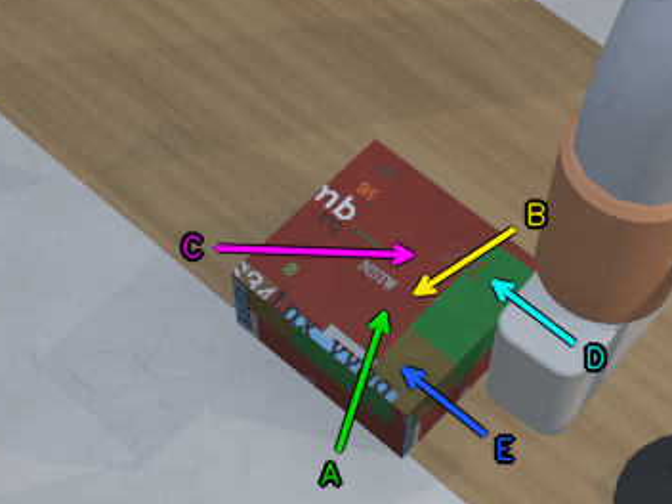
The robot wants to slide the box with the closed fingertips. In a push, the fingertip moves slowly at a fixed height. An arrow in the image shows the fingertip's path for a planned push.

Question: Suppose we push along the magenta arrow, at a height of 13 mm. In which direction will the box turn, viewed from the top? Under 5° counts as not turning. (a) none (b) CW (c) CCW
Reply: b
